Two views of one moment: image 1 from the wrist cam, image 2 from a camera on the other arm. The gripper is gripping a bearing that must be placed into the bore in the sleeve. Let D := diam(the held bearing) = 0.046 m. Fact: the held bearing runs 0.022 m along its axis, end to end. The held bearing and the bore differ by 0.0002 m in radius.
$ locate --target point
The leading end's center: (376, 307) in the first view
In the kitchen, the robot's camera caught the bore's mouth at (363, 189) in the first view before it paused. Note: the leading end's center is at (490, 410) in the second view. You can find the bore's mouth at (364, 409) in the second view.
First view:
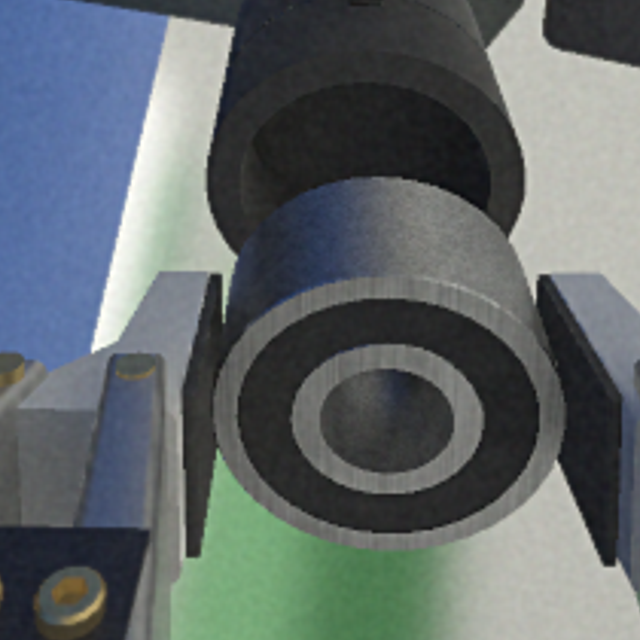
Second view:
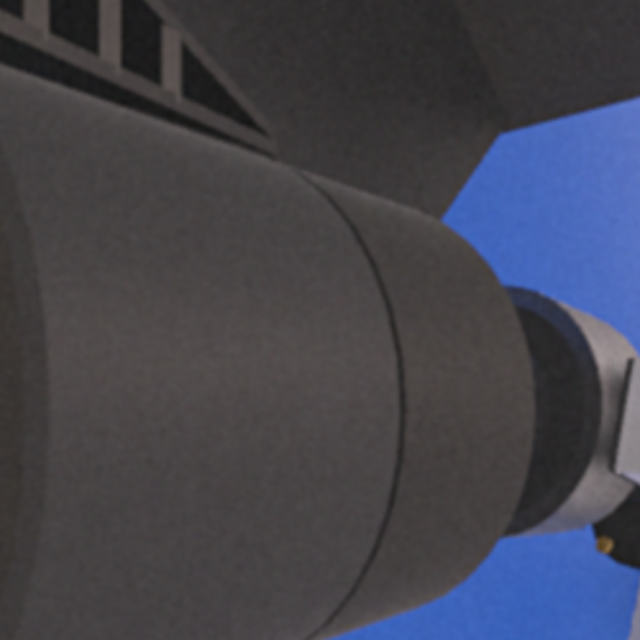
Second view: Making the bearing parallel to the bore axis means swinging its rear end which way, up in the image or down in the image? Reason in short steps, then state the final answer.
Leading end at (490, 410)
20 mm back along its center line: (550, 420)
If it were straight, that would be at (551, 410)
The difference has a component of 9.9 px down in the image
At about 4.86 px/mm, that's 9.9 / 4.86 = 2.0 mm
Its rear end leans asin(2.0 / 20) = 6° that way, so its leading end points up in the image
Final answer: up

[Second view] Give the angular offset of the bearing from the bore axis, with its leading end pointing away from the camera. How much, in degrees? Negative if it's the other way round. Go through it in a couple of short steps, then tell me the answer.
Leading end at (490, 410)
20 mm back along its center line: (550, 420)
If it were straight, that would be at (551, 410)
The difference has a component of 0.5 px away from the camera
At about 4.13 px/mm, that's 0.5 / 4.13 = 0.1 mm
Its rear end leans asin(0.1 / 20) = 0° that way
Final answer: 0
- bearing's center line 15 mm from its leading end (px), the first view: (383, 383)
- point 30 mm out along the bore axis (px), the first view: (372, 317)
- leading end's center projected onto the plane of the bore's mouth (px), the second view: (368, 410)
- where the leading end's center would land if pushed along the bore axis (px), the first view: (367, 189)

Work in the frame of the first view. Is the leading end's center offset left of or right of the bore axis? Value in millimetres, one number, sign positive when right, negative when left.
+0.8

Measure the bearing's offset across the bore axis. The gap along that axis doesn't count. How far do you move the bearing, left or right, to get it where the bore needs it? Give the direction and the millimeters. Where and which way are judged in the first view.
0.8 mm left
